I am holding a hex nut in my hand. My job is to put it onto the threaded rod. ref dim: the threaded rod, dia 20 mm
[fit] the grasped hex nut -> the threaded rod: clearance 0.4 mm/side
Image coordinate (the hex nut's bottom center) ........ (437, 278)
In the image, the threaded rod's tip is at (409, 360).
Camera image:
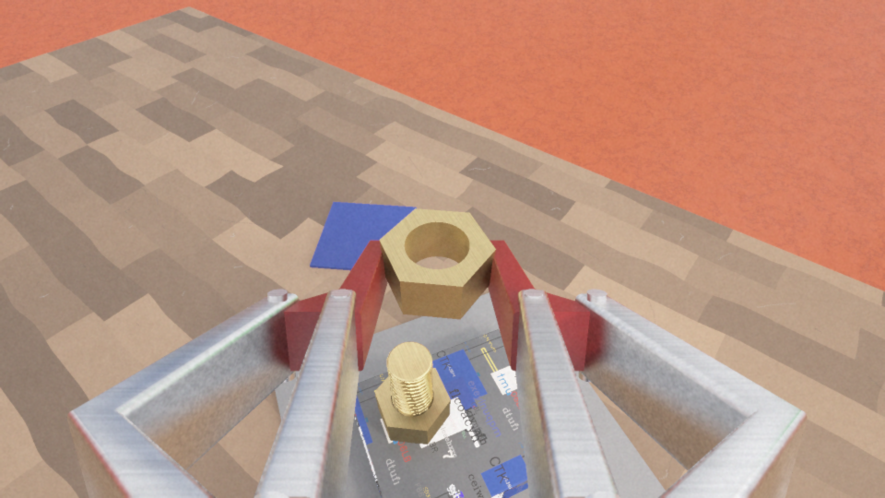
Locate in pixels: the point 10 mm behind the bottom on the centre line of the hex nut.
(437, 259)

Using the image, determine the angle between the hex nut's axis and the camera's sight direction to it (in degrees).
40

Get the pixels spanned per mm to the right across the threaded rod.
2.3

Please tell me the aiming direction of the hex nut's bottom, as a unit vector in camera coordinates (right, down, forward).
[0.00, 0.68, 0.73]

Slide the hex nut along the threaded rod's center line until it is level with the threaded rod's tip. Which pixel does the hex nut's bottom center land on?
(437, 361)

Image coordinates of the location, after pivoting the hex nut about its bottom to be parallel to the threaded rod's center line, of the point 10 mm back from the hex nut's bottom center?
(437, 259)
